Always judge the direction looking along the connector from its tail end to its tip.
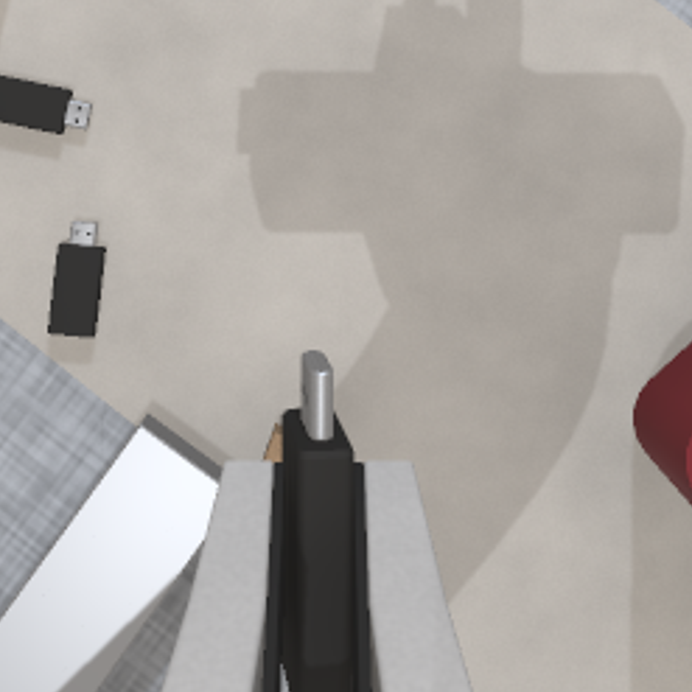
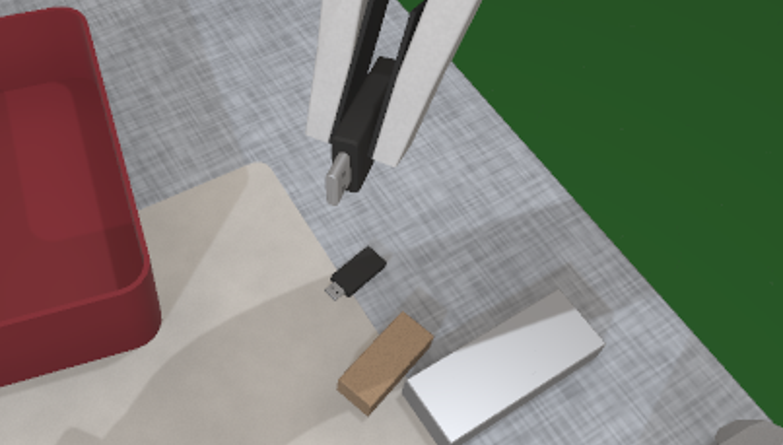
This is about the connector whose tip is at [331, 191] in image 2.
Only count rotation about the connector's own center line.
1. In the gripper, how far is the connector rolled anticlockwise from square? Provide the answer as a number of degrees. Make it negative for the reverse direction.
-9
